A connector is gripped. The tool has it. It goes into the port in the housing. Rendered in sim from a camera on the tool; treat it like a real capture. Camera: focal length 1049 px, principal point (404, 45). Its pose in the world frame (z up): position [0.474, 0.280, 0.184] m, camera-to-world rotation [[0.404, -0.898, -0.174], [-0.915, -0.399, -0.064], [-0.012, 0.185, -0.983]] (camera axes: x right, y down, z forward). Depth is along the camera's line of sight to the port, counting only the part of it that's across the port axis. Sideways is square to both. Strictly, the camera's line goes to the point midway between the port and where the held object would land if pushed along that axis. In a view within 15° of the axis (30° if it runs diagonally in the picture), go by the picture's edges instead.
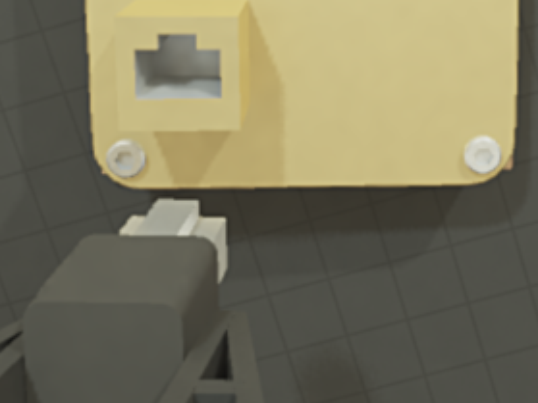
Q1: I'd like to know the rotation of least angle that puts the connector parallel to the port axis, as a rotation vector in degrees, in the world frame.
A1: [4, 1, 0]
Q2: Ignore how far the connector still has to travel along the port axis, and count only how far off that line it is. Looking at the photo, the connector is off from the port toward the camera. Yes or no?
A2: No
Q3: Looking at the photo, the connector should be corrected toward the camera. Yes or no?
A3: Yes
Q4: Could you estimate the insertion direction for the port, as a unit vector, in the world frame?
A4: [-0.03, 0.07, -1.00]
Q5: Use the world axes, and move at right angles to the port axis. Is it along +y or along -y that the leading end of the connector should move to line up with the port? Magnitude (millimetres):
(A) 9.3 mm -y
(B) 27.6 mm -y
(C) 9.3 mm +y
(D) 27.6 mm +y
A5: C
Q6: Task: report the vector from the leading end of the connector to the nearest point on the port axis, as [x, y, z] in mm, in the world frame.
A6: [14.1, 9.3, 0.2]
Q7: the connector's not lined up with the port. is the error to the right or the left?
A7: to the right
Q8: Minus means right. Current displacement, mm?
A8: -10.3 mm
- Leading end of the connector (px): (180, 241)
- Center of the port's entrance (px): (178, 74)
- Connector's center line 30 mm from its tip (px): (112, 354)
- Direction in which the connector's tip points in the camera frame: [0.01, -0.18, 0.98]
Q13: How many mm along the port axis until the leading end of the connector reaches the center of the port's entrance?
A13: Hard to tell when looking along the axis: about 10 to 26 mm. A side view would help.
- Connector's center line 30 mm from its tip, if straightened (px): (134, 355)
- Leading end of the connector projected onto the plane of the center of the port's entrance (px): (202, 185)
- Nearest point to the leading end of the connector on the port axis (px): (151, 112)
